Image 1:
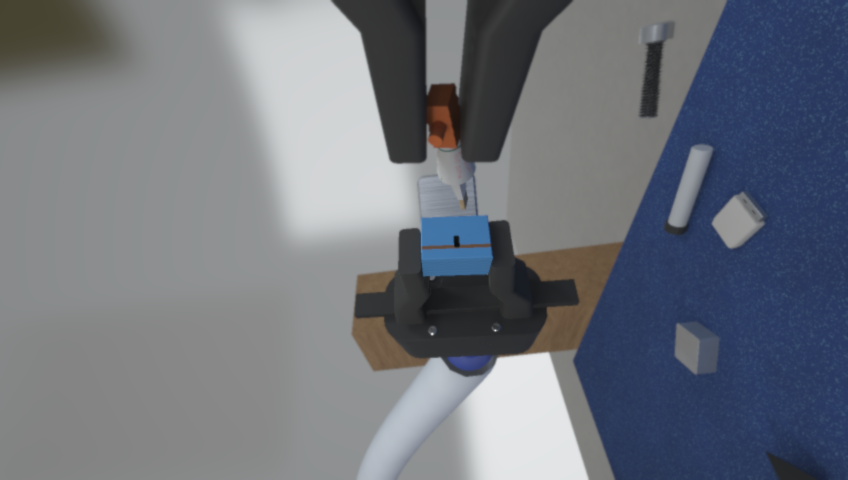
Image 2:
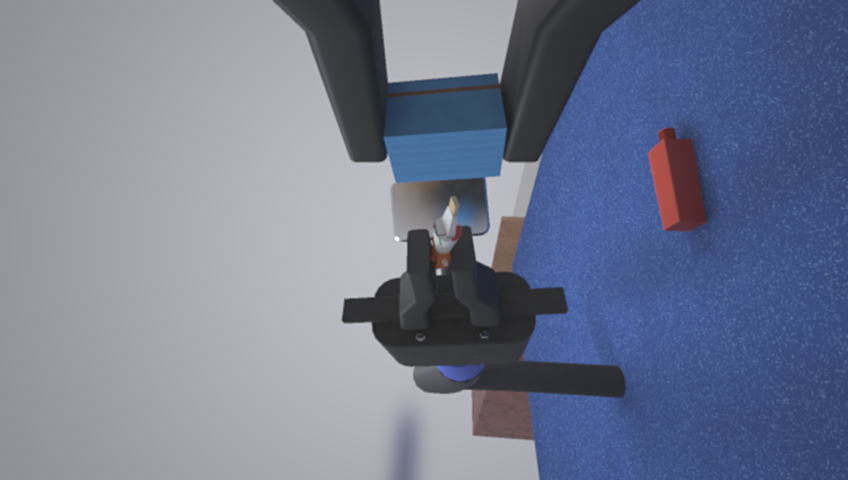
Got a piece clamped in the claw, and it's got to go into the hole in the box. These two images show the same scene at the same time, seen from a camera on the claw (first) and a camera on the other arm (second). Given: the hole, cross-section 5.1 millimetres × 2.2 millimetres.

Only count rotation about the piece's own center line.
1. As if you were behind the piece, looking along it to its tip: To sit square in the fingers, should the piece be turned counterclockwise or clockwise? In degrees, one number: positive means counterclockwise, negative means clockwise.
15
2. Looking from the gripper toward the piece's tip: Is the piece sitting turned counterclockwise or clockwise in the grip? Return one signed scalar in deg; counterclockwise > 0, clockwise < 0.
-15
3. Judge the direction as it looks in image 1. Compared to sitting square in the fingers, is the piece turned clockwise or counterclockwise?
clockwise
